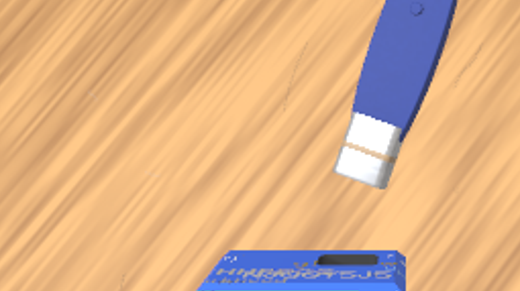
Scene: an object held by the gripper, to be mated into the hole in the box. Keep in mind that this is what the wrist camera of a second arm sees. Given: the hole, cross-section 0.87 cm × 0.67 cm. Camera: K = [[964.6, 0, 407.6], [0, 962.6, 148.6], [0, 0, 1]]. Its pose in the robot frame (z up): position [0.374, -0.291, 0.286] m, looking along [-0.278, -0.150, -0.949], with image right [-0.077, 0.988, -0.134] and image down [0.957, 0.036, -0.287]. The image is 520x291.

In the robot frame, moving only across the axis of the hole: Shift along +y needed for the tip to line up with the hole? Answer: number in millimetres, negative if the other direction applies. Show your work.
Move right ≈ -1.7 mm, along [-0.10, 0.98, -0.19]
Move to the far side ≈ 0.1 mm, along [-0.40, -0.21, -0.89]
y: -1.7 × 0.98 + 0.1 × -0.21 = -1.7 mm
=> -1.7

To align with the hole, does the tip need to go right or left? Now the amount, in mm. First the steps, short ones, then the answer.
Tip at (359, 180), hole at (348, 259)
Gap along the axis ≈ 11.9 mm
Pushed straight in, it lands at (359, 259)
Its miss has a component of 11.7 px right
Scale that way ≈ 6.77 px/mm
Offset = 11.7 / 6.77 = 1.7 mm
=> 1.7 mm left

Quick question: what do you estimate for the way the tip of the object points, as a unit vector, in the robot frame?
[0.93, -0.30, -0.23]

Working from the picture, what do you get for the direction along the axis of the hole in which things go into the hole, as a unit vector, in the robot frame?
[0.91, 0.02, -0.41]

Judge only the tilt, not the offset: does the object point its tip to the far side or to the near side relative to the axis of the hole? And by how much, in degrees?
6 deg to the near side

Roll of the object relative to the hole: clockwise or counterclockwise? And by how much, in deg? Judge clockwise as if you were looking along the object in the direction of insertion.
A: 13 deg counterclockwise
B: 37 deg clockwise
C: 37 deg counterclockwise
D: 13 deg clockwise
D
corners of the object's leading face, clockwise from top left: (330, 171), (340, 172), (387, 189), (378, 189)
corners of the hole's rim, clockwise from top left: (320, 254), (378, 254), (376, 265), (316, 265)
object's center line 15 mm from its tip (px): (393, 84)
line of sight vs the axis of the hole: 76 deg
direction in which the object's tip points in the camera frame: [-0.33, 0.94, 0.00]
